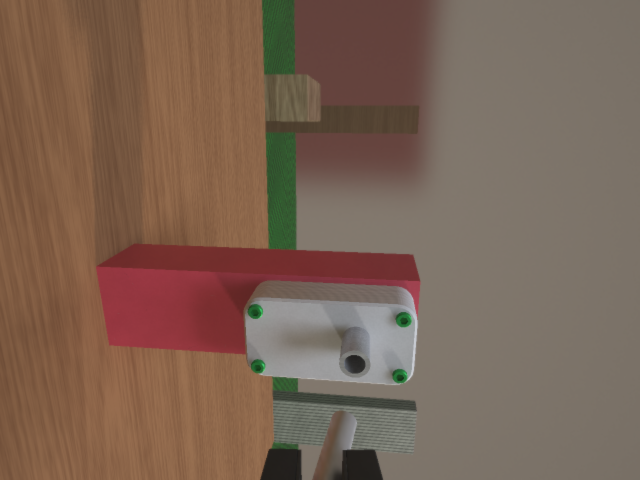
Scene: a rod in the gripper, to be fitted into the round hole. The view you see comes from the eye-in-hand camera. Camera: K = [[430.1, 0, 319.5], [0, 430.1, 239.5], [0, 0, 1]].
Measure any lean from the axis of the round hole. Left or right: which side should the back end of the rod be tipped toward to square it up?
Right

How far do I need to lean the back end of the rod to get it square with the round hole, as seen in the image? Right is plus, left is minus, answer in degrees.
8°

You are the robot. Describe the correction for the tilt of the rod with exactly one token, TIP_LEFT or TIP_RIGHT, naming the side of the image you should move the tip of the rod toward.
TIP_LEFT

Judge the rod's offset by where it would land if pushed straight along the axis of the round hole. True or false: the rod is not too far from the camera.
True

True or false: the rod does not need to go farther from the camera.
False

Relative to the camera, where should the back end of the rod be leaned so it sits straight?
Toward the camera

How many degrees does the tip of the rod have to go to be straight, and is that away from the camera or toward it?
6°, away from the camera

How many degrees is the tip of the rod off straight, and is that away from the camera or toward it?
6°, toward the camera

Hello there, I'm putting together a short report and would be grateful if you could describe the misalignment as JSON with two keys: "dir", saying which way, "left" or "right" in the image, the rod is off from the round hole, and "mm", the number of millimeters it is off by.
{"dir": "left", "mm": 2}

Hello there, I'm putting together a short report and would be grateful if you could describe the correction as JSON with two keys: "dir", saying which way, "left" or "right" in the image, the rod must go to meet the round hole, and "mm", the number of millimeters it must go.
{"dir": "right", "mm": 2}

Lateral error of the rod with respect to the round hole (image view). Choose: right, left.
Left
